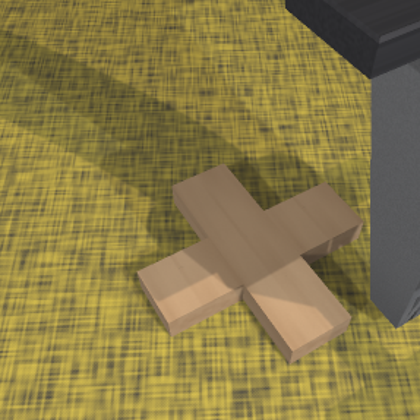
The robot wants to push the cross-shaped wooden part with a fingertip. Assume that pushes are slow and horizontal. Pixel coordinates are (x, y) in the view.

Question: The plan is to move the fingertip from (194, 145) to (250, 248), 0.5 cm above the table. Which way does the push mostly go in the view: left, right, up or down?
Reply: down

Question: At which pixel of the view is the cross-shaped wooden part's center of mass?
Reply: (253, 254)

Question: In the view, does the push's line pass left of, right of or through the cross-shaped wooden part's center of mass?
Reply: Through it

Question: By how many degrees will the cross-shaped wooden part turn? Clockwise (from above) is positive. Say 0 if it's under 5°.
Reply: 0
